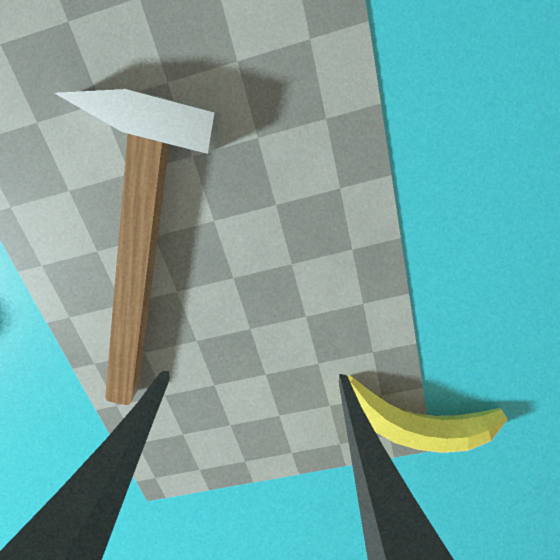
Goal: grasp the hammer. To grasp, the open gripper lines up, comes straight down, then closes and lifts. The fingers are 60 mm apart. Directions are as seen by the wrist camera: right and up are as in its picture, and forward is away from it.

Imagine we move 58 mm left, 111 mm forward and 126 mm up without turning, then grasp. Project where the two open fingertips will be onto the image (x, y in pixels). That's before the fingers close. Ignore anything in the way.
[128, 136] and [221, 137]

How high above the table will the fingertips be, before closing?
6 mm

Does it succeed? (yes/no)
yes

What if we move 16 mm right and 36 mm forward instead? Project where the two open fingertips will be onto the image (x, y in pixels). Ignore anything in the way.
[229, 355] and [363, 357]

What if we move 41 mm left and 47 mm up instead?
[53, 241] and [222, 244]

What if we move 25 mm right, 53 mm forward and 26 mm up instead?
[250, 295] and [372, 297]

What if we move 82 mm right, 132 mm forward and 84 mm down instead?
[341, 449] and [427, 451]

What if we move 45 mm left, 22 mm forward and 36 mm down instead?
[76, 449] and [221, 452]

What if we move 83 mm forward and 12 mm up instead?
[211, 317] and [316, 319]

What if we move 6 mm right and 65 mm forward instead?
[215, 344] and [330, 346]

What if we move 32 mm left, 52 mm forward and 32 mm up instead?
[134, 283] and [256, 285]
